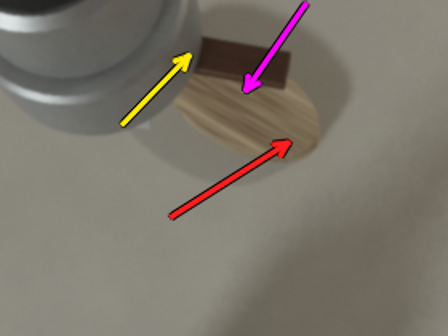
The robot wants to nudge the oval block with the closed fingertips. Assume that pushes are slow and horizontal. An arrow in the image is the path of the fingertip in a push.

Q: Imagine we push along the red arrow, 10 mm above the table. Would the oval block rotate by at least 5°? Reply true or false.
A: true
